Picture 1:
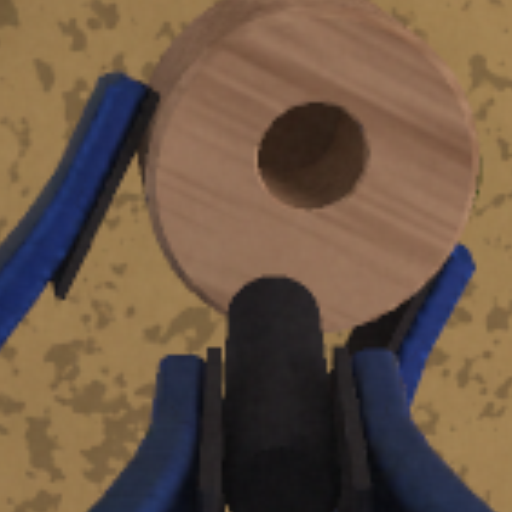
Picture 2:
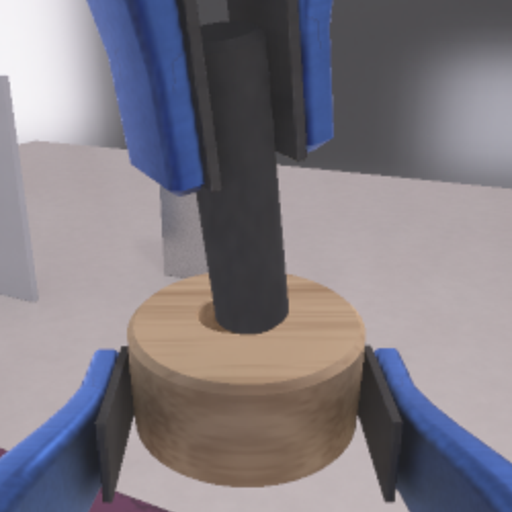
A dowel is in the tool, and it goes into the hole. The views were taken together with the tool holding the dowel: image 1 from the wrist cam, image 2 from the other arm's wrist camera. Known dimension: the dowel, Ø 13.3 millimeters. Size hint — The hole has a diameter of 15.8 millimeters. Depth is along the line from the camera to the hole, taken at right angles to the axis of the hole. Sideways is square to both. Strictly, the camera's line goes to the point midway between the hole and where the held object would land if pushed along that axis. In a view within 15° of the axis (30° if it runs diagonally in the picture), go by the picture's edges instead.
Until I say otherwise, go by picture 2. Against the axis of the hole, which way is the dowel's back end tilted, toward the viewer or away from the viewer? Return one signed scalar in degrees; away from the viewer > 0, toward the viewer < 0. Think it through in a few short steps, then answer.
If it were straight, the dowel would be seen about 60° from end-on
It's seen about 56° from end-on
Its back end leans 60 - 56 = 4° toward the viewer, so its tip points away from the viewer
Answer: -4

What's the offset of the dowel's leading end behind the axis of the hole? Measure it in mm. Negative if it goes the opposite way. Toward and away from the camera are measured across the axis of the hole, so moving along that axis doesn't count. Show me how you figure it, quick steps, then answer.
Picture 2: tip at (252, 317), hole at (235, 312)
Picture 1: tip at (273, 316), hole at (312, 157)
Let g be the gap along the axis, d the offset away from picture 2's camera, and s the offset to the right in picture 2
s ≈ 3.4 mm
In picture 2 it looks -0.8 mm out along the axis: 0.87 g + 0.49 d - 0.01 s = -0.8
In picture 1 it looks -16.8 mm across the axis (right is positive): 0.89 d + 0.46 s = -16.8
Solving: g = 10.7 mm, d = -20.6 mm
Answer: -20.6

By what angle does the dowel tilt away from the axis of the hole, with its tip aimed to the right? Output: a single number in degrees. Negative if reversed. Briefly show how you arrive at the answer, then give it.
Tip at (252, 317)
30 mm back along its center line: (233, 158)
If it were straight, that would be at (254, 152)
The difference has a component of 21.1 px to the left
At about 6.38 px/mm, that's 21.1 / 6.38 = 3.3 mm
Its back end leans asin(3.3 / 30) = 6° that way, so its tip points to the right
Answer: +6
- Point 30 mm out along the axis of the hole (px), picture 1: (355, 223)
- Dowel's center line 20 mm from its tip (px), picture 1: (276, 376)
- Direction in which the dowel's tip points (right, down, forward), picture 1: [0.04, -0.42, 0.91]
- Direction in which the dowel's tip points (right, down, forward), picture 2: [0.13, 0.80, 0.59]
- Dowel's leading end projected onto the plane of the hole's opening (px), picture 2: (252, 367)
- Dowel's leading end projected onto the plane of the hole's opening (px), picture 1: (262, 288)
